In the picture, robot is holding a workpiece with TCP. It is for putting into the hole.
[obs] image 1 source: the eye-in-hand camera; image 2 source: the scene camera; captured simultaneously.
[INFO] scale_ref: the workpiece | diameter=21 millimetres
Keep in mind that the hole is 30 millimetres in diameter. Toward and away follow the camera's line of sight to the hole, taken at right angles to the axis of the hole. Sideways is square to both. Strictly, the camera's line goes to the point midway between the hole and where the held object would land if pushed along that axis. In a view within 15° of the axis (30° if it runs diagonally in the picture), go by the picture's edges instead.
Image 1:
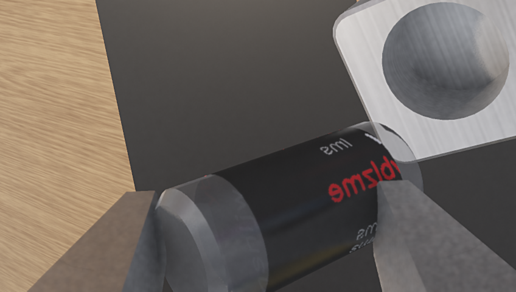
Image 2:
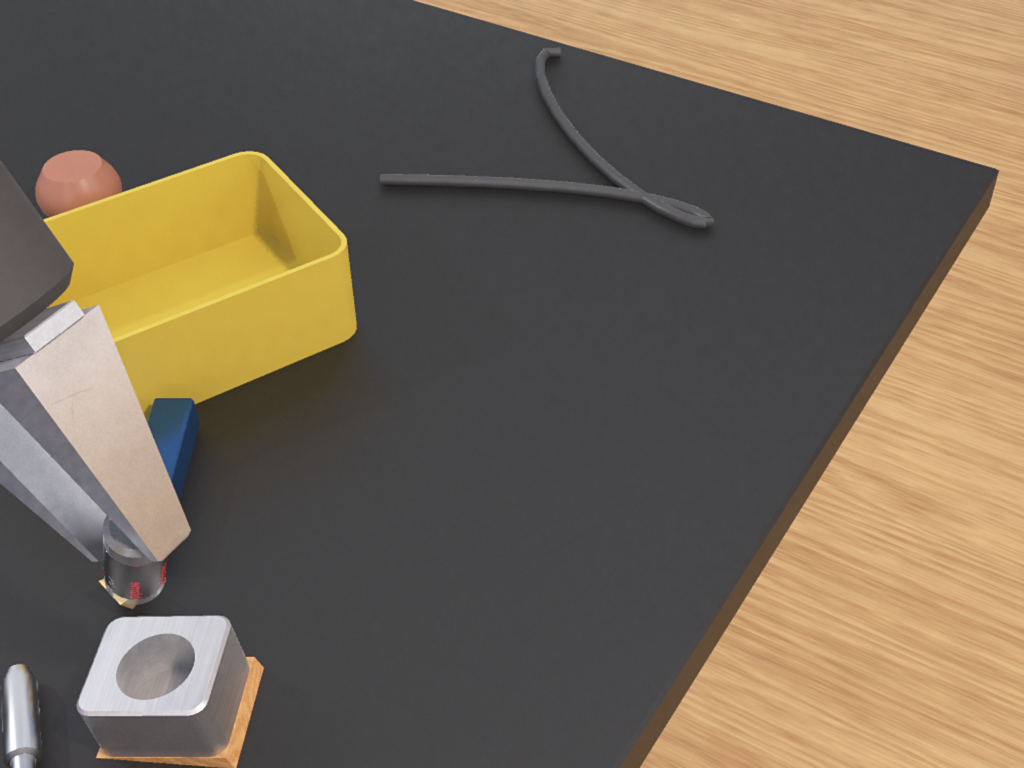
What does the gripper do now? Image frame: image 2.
Swing the workpiece's back end 10 degrees to the left and 26 degrees away from the viewer, pivoting on its leading end. Move the workpiece 7.6 mm to the left. Then push it straight in.
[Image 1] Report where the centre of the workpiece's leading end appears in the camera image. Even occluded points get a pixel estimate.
(385, 171)
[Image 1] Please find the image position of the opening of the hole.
(442, 63)
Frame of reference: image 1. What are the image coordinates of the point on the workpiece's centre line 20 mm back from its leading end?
(306, 205)
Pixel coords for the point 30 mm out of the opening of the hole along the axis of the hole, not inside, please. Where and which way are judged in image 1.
(414, 111)
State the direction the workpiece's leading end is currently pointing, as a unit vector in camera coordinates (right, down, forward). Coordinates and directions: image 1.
[0.81, -0.26, 0.53]
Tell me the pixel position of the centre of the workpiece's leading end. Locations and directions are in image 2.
(135, 578)
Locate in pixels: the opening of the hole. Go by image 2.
(155, 666)
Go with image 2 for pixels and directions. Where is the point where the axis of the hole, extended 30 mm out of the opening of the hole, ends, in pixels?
(129, 615)
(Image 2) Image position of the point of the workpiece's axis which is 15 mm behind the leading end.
(135, 562)
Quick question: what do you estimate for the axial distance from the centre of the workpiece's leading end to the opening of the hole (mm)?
43.2 mm
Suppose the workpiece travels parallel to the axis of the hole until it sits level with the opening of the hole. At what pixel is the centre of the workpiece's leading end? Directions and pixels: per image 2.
(173, 652)
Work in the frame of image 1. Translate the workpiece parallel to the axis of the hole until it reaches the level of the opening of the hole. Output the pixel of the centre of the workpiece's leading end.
(431, 91)
